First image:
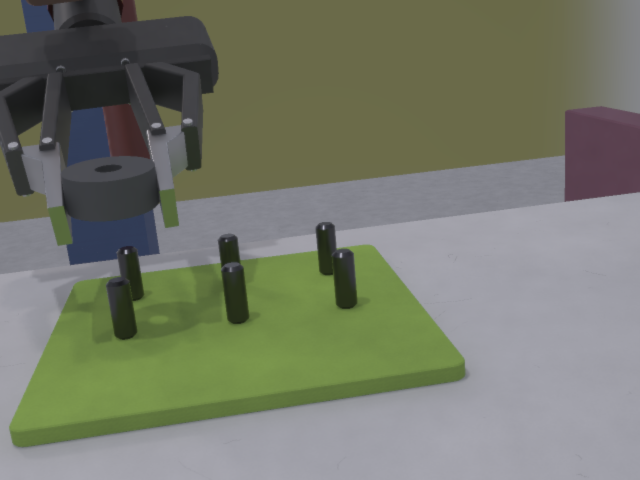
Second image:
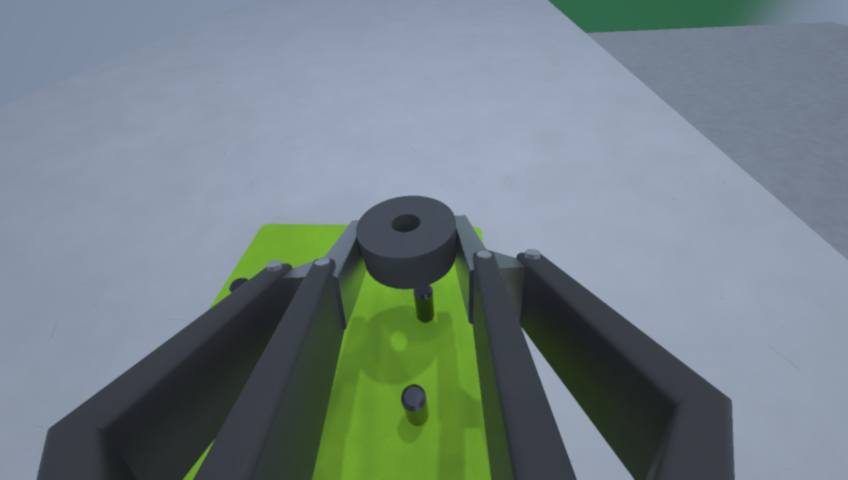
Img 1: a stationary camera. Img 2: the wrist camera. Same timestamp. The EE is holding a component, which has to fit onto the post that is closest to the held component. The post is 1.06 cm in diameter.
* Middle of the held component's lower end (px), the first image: (113, 206)
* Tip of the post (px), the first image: (117, 279)
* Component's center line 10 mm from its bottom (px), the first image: (110, 184)
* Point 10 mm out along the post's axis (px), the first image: (113, 258)
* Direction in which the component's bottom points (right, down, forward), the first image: [0.04, 0.93, 0.37]
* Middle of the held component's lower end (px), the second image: (410, 254)
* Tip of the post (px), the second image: (422, 289)
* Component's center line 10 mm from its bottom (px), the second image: (407, 237)
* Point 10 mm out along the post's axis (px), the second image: (421, 278)
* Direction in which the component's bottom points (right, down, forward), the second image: [0.08, 0.75, 0.66]
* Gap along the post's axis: 33 mm
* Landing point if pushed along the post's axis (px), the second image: (415, 295)
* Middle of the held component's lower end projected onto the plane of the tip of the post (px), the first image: (125, 276)
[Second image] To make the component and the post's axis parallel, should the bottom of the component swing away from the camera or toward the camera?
Away
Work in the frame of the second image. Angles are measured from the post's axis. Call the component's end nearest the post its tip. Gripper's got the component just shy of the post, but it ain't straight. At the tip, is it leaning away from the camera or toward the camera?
Toward
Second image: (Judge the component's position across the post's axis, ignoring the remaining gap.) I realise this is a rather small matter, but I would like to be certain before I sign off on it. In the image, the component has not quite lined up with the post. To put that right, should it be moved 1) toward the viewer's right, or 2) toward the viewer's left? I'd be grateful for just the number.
1
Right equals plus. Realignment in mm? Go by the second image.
4 mm
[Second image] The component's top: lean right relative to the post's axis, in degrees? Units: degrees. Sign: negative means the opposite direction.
-1
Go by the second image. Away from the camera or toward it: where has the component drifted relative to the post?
Toward it
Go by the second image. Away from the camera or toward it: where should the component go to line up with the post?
Away from it
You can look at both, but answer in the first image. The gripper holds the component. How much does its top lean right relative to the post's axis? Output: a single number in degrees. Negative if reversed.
1
